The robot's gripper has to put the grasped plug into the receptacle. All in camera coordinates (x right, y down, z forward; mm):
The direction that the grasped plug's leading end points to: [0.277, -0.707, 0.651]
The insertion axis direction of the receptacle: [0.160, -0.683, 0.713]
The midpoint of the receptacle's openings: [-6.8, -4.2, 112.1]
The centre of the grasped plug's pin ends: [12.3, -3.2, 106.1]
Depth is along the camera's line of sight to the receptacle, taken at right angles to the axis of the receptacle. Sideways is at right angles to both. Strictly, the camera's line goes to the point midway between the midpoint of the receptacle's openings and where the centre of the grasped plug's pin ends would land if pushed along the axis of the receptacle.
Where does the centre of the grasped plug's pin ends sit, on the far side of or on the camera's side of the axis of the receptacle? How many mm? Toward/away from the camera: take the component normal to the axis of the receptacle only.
Camera's side, 6.1 mm
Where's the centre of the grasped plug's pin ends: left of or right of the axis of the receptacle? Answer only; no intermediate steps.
Right
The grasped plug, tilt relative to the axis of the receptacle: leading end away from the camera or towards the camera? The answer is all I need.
Towards
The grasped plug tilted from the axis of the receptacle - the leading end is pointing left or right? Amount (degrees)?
Right, 6°
